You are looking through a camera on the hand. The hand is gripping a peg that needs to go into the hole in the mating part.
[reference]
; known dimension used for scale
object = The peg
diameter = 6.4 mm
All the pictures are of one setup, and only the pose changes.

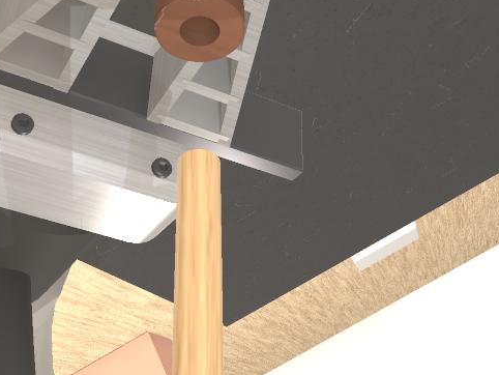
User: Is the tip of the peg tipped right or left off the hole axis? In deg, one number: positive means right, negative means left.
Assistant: 0
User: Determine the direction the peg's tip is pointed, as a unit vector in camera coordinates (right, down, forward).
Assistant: [0.00, -0.76, 0.65]
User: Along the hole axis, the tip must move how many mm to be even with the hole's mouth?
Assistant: 28.2 mm

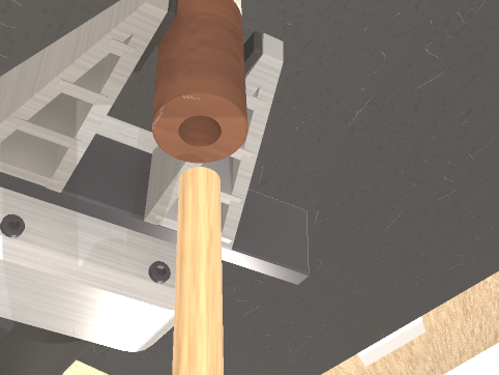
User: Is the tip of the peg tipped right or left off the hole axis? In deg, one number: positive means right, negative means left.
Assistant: 0
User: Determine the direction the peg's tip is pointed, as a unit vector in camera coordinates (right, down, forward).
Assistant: [0.00, -0.68, 0.73]
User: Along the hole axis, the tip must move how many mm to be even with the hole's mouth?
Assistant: 10.4 mm

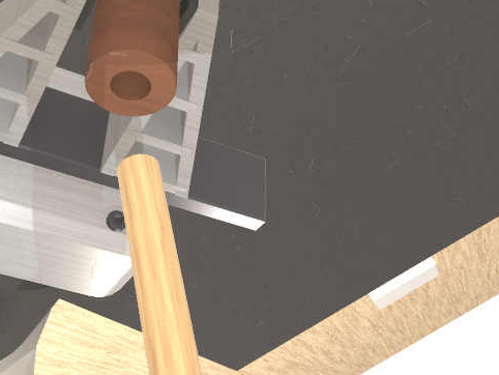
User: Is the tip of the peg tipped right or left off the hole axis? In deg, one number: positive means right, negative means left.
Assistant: -12
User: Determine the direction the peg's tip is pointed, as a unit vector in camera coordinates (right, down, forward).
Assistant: [-0.19, -0.74, 0.64]
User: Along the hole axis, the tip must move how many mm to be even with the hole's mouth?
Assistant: 20.4 mm

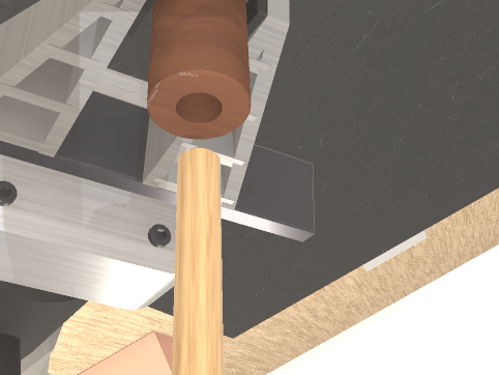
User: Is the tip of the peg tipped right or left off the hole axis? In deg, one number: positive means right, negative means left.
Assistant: 0
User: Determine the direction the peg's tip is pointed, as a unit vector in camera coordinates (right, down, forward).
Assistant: [0.00, -0.77, 0.64]
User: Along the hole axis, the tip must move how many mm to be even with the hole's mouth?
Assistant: 6.2 mm

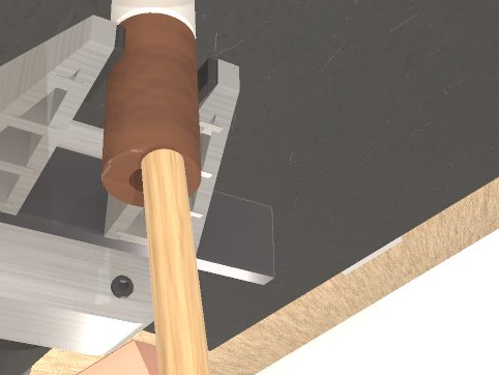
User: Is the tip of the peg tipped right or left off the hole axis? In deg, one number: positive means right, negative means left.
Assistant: -5
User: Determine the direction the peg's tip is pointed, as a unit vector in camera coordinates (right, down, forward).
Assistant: [-0.12, -0.76, 0.64]
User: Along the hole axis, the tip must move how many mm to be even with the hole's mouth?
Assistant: 0.8 mm

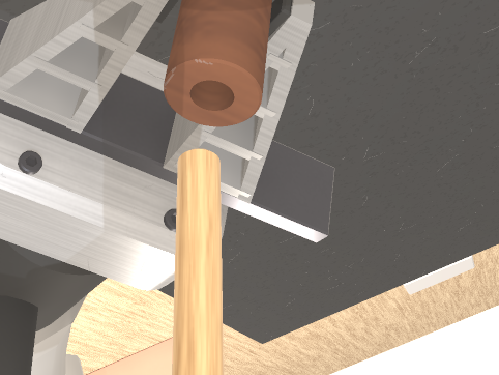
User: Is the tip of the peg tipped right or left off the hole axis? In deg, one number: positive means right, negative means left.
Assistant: -7
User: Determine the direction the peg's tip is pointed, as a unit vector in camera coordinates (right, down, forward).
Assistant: [0.00, -0.76, 0.65]
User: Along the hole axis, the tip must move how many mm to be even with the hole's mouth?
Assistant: 11.5 mm

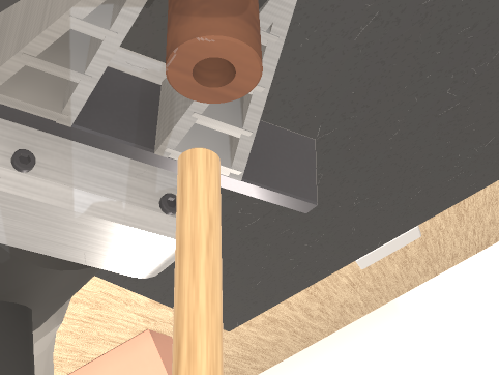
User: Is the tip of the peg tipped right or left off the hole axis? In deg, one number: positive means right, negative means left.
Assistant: 0
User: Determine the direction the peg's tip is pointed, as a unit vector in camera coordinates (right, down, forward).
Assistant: [0.00, -0.77, 0.64]
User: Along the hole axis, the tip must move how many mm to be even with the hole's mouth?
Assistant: 16.0 mm

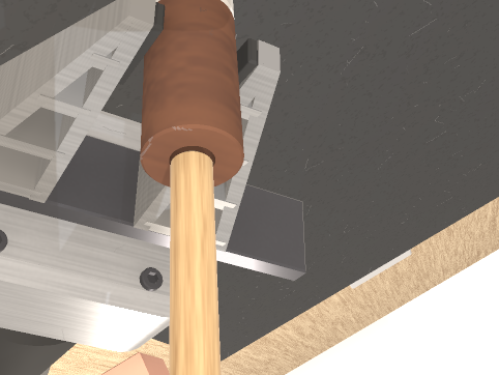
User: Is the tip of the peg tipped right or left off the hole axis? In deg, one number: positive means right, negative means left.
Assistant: 0
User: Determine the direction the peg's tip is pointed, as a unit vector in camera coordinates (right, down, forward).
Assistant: [-0.02, -0.75, 0.66]
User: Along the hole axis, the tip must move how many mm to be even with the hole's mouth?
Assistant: 0.2 mm
